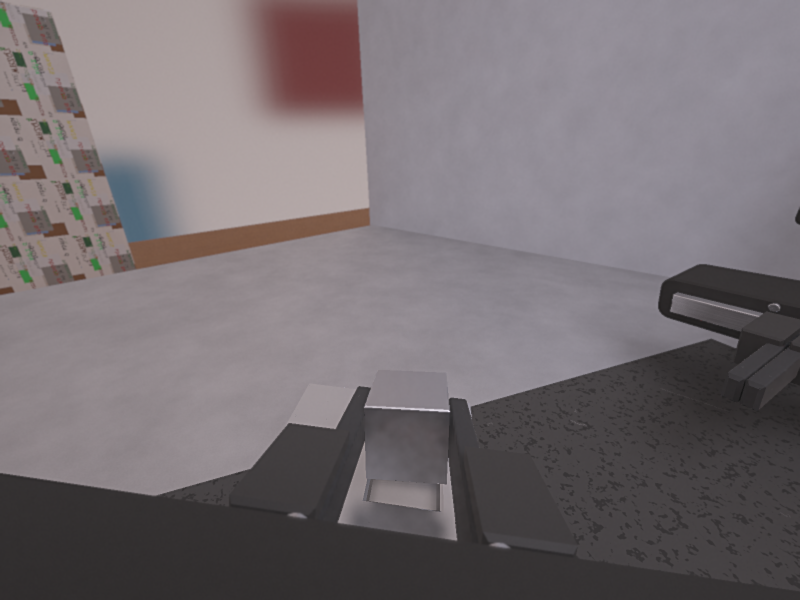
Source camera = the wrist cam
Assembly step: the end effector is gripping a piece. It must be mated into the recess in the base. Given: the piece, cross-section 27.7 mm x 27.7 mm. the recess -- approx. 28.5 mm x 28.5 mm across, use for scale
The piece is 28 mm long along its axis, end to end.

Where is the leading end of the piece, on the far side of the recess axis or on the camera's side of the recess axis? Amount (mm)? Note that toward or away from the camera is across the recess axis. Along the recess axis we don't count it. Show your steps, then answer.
Leading end at [408, 455], recess at [406, 472]
Gap along the axis ≈ 17.3 mm
Pushed straight in, it lands at [405, 487]
Its miss has a component of 14.9 px towards the camera
Scale that way ≈ 2.1 px/mm
Offset = 14.9 / 2.1 = 7.1 mm
Final answer: 7.1 mm to the camera's side
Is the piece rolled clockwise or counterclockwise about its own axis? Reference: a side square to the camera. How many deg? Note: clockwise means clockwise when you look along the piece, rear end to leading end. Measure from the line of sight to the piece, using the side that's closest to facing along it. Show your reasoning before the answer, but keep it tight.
Across its leading end, its midline runs from [372, 452] to [445, 457]
Square to the camera, that would run from [372, 454] to [445, 455]
So it's rolled about 4° clockwise
Final answer: 4° clockwise
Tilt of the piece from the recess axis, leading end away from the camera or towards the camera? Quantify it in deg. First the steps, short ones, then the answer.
If it were straight, the piece would be seen about 43° from end-on
It's seen about 52° from end-on
Its rear end leans 52 - 43 = 9° away from the camera, so its leading end points towards the camera
Final answer: 9° towards
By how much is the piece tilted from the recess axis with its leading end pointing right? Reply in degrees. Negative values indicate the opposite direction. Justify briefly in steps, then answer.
Leading end at [408, 455]
20 mm back along its center line: [409, 408]
If it were straight, that would be at [413, 413]
The difference has a component of 4.8 px left
At about 2.76 px/mm, that's 4.8 / 2.76 = 1.7 mm
Its rear end leans asin(1.7 / 20) = 5° that way, so its leading end points right
Final answer: 5
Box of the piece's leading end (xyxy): [365, 430, 446, 485]
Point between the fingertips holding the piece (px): [409, 408]
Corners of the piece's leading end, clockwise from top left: [378, 430], [444, 434], [446, 485], [365, 479]
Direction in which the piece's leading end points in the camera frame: [0.00, 0.97, 0.24]
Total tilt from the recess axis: 10°
